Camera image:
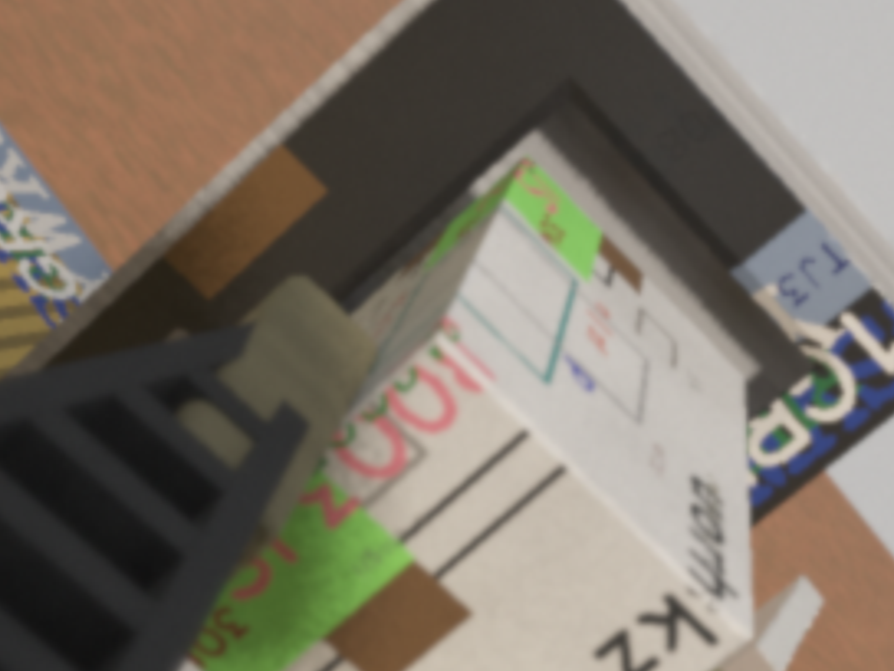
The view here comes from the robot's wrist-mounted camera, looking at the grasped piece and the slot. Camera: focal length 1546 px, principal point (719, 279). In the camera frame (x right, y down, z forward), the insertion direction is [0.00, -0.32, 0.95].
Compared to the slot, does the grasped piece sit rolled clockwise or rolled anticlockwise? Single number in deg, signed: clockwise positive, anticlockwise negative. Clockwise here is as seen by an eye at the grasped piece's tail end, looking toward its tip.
-1
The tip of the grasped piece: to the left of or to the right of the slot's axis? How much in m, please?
Left, 0.003 m
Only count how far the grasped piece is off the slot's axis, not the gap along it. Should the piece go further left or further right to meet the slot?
right
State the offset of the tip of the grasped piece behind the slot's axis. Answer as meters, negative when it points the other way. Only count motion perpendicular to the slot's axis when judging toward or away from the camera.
0.000
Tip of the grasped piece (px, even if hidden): (525, 365)
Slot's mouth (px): (560, 356)
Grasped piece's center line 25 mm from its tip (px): (494, 462)
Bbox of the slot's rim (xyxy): [300, 100, 819, 586]
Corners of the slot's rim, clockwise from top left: (300, 340), (569, 100), (819, 371), (552, 586)
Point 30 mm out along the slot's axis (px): (530, 468)
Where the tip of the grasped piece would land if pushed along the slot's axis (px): (531, 346)
